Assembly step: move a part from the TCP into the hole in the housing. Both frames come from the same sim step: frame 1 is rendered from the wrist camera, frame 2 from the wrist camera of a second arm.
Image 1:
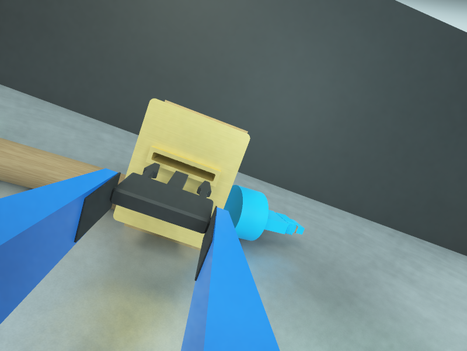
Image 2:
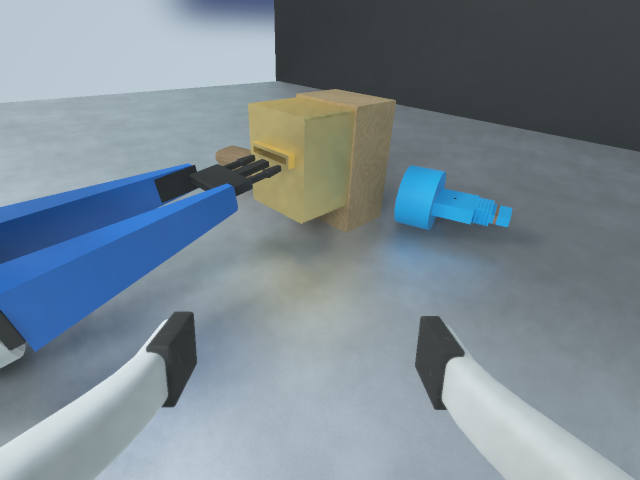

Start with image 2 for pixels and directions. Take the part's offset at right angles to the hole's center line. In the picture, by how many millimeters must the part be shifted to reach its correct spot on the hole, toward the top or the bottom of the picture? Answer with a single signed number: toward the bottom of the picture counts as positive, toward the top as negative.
-4.5 mm
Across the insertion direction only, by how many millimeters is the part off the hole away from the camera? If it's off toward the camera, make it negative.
+1.1 mm
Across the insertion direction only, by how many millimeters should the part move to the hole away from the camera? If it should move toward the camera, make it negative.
-1.1 mm
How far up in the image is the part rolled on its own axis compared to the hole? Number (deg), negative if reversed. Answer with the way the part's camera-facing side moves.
0.0
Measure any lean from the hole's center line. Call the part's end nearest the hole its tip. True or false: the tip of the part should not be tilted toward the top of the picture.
True
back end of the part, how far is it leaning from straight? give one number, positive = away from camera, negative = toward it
+2.7°
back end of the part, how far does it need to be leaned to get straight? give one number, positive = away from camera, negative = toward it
-2.7°
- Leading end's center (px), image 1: (181, 175)
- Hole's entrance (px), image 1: (183, 167)
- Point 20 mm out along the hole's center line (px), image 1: (178, 172)
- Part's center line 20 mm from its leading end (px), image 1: (174, 187)
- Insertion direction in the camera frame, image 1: [-0.04, -0.17, 0.98]
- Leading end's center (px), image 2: (266, 162)
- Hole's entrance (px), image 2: (269, 155)
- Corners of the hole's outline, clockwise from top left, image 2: (253, 145), (286, 158), (286, 165), (253, 152)
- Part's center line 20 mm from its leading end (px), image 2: (243, 172)
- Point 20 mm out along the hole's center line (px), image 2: (245, 160)
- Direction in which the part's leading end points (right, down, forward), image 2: [0.71, -0.45, 0.55]
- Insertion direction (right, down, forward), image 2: [0.71, -0.33, 0.62]
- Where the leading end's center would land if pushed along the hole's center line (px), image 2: (269, 161)
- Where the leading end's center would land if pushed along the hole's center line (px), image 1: (182, 174)
